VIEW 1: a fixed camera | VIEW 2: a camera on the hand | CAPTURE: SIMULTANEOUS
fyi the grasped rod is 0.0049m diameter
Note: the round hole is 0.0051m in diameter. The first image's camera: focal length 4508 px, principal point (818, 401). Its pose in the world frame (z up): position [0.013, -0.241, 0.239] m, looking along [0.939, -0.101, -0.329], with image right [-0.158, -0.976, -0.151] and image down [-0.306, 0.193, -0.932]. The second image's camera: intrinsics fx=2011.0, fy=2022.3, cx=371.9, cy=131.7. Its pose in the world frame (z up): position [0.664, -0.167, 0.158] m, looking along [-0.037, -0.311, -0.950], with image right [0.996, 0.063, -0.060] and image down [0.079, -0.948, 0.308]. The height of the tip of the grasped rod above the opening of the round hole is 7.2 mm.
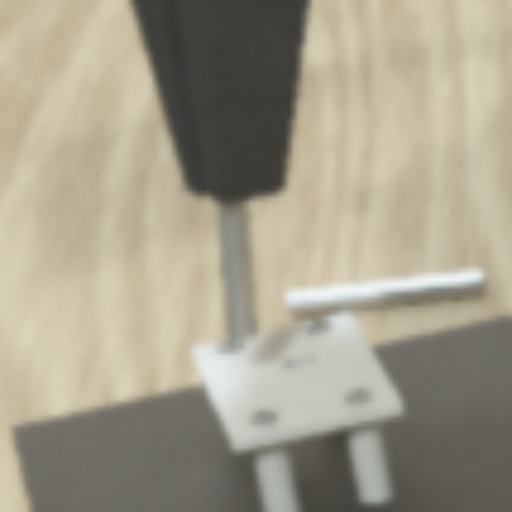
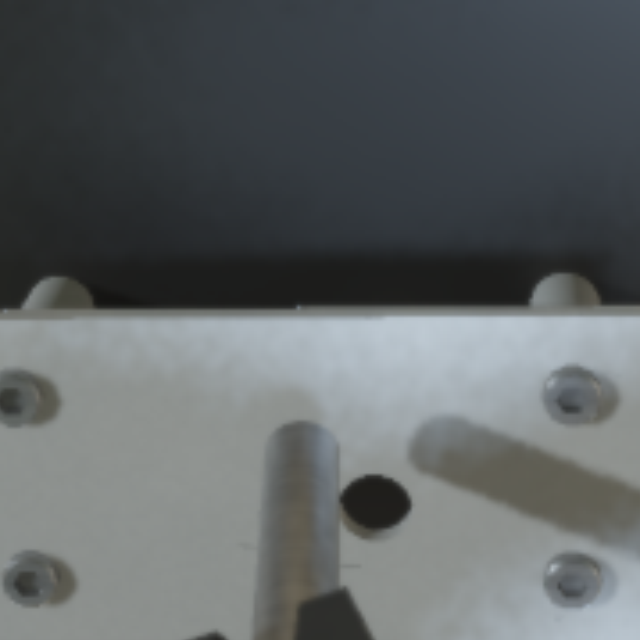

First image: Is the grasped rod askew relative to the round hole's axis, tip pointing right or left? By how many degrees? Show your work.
Tip at (241, 335)
10 mm back along its center line: (237, 269)
If it were straight, that would be at (228, 271)
The difference has a component of 8.9 px right
At about 6.83 px/mm, that's 8.9 / 6.83 = 1.3 mm
Its rear end leans asin(1.3 / 10) = 7° that way, so its tip points left
Answer: Left, 7 deg
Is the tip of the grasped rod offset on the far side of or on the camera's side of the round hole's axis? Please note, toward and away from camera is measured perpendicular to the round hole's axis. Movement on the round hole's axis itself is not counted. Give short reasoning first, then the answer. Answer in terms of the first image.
The first image: tip at (241, 335), round hole at (298, 361)
The second image: tip at (302, 453), round hole at (375, 508)
Let g be the gap along the axis, d the offset away from the first image's camera, and s the offset to the right in the first image
s ≈ -7.5 mm
In the first image it looks 5.5 mm out along the axis: 0.95 g + 0.3 d = 5.5
In the second image it looks -5.1 mm across the axis (right is positive): 1.0 d + 0.06 s = -5.1
Solving: g = 7.3 mm, d = -4.6 mm
Answer: Camera's side
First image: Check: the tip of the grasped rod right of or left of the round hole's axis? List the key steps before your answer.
Tip at (241, 335), round hole at (298, 361)
Gap along the axis ≈ 7.2 mm
Pushed straight in, it lands at (251, 380)
Its miss has a component of 50.7 px left
Scale that way ≈ 6.75 px/mm
Offset = 50.7 / 6.75 = 7.5 mm
Answer: Left
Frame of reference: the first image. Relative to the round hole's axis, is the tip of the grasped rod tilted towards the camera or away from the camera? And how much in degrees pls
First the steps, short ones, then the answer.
If it were straight, the grasped rod would be seen about 73° from end-on
It's seen about 77° from end-on
Its rear end leans 77 - 73 = 4° away from the camera, so its tip points towards the camera
Answer: Towards, 4 deg
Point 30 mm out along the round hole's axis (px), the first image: (260, 171)
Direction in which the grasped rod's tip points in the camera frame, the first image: [0.03, 0.97, 0.24]
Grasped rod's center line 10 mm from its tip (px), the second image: (298, 550)
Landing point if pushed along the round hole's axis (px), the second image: (312, 403)
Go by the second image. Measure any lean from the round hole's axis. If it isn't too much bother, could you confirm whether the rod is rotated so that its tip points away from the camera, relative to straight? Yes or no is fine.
No
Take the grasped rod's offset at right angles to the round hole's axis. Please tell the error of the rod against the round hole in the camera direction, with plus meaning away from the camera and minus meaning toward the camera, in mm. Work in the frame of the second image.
-7.0 mm
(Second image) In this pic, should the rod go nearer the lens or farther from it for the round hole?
Farther
